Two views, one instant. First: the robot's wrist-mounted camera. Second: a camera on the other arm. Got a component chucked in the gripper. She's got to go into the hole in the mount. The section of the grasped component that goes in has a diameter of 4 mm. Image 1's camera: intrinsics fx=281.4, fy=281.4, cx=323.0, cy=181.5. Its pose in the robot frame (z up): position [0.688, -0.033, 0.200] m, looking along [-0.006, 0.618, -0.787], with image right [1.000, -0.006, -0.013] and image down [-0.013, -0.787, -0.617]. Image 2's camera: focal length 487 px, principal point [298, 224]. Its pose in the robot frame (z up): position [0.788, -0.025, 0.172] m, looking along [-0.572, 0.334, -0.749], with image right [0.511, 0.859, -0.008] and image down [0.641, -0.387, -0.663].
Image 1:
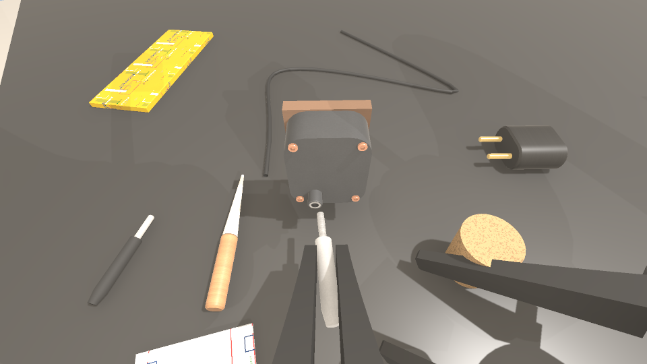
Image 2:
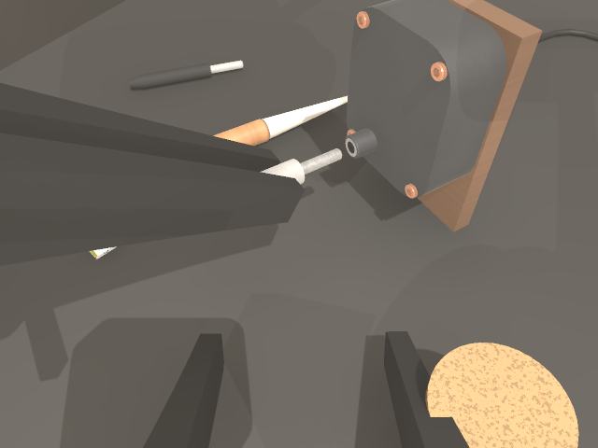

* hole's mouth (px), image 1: [314, 205]
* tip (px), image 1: [320, 213]
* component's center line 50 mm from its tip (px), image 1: [330, 302]
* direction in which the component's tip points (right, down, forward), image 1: [-0.10, -0.73, 0.68]
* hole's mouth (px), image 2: [351, 147]
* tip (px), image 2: [339, 153]
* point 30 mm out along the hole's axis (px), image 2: [276, 177]
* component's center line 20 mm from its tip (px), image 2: [291, 173]
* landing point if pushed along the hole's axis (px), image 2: [356, 146]
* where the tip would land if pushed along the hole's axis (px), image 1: [320, 202]
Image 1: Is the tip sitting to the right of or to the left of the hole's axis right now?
right
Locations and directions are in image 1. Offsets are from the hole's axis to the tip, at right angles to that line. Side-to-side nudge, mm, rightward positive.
-3 mm
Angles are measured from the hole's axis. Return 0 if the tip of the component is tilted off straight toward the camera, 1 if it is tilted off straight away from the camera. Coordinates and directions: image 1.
1
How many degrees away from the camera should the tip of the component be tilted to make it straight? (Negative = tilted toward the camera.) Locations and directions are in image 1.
-5°
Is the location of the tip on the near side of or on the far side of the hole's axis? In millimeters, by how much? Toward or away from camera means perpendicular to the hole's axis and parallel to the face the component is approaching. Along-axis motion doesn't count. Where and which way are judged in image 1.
near side, 3 mm
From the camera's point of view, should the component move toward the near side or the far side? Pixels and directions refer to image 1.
Toward the far side.
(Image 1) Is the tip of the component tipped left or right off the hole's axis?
left
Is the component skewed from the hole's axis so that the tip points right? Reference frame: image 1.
no
